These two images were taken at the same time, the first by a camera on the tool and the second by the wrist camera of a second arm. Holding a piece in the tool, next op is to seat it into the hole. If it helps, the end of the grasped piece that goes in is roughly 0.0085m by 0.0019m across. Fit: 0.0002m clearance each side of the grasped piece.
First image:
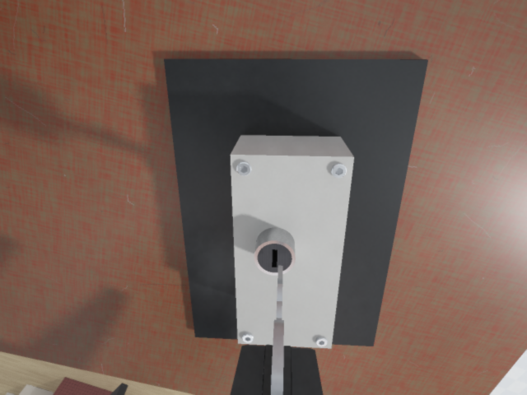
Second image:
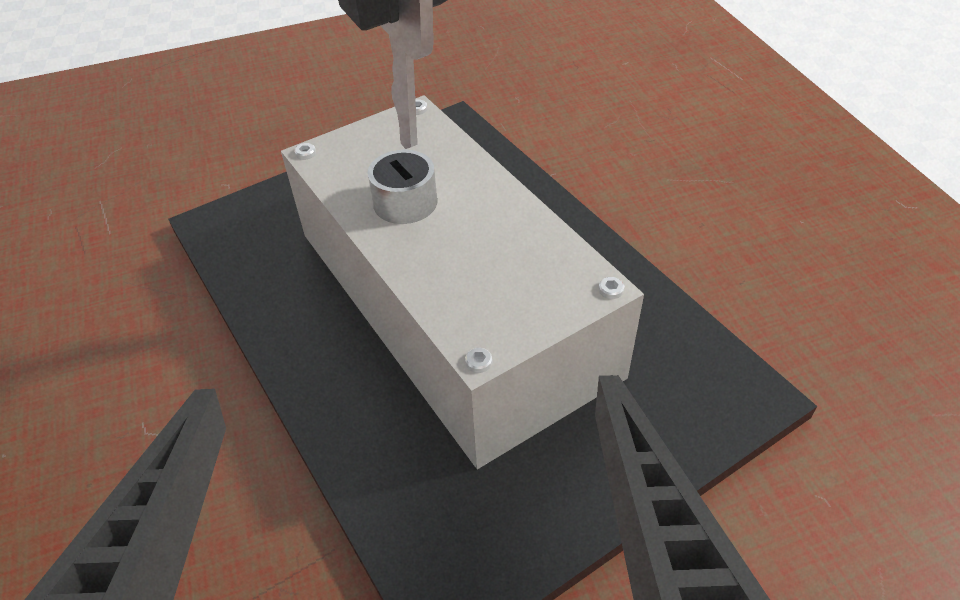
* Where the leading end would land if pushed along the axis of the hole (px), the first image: (280, 258)
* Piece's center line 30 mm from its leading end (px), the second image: (399, 43)
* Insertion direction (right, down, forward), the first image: [0.06, -0.40, 0.91]
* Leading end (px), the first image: (280, 267)
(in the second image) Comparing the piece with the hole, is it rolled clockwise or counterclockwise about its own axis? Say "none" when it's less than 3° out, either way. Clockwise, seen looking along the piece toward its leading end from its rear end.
none
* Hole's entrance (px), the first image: (274, 258)
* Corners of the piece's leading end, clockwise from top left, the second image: (400, 143), (406, 140), (411, 146), (405, 149)
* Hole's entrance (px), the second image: (400, 170)
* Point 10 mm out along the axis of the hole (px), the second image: (396, 138)
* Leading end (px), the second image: (406, 144)
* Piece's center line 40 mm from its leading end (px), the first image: (277, 363)
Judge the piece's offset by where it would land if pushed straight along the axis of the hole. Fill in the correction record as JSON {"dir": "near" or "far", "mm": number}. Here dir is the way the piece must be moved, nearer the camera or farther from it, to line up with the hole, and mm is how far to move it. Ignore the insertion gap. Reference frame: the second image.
{"dir": "near", "mm": 1}
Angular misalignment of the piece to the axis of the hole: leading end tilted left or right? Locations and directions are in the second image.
Left
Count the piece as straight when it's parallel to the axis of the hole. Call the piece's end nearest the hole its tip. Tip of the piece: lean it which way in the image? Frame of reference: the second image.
Right
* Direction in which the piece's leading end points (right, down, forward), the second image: [-0.03, 0.58, 0.81]
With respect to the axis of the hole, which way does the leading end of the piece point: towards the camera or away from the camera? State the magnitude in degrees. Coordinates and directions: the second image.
Away, 7°
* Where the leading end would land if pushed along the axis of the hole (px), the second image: (408, 166)
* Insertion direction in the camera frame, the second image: [0.03, 0.66, 0.75]
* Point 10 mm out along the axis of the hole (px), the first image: (273, 273)
